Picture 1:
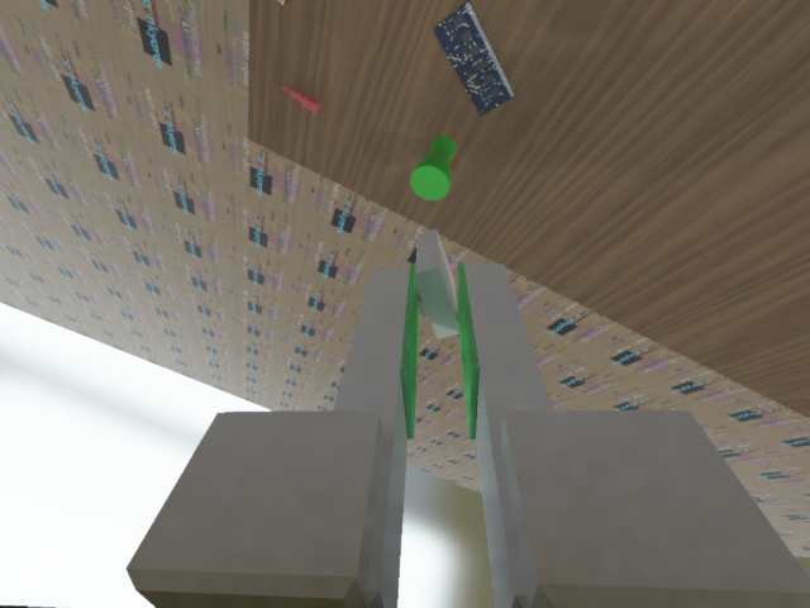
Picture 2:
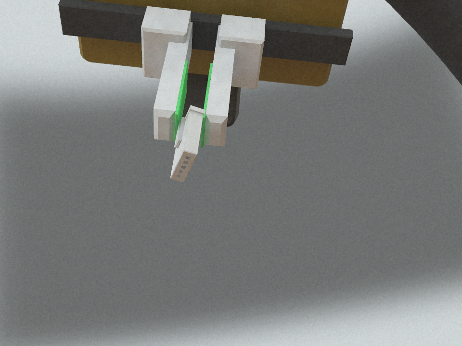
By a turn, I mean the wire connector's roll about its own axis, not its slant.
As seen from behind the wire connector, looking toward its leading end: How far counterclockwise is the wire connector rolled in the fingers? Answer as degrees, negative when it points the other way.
16
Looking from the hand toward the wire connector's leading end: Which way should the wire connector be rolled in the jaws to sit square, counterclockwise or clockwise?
clockwise
